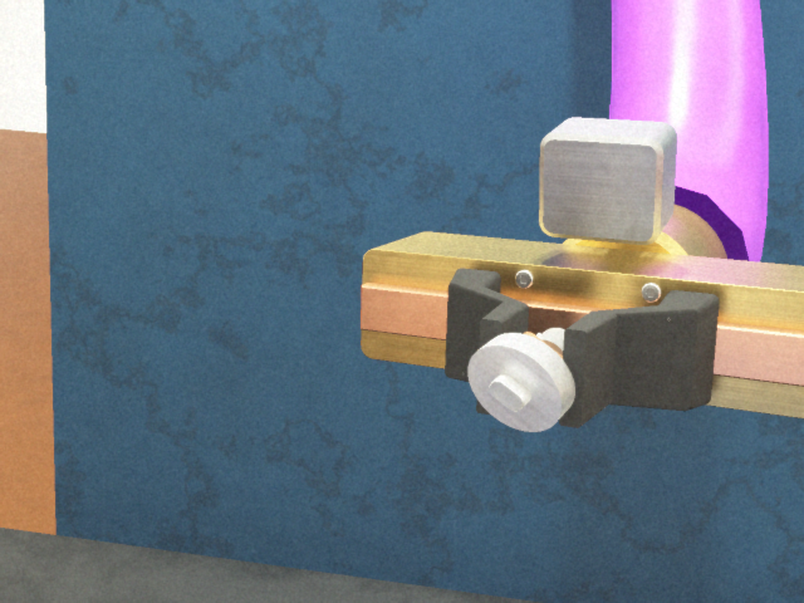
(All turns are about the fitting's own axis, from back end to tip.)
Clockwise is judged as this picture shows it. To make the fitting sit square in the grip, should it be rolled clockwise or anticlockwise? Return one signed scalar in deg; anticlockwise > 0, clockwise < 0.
32
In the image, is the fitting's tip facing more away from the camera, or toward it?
toward
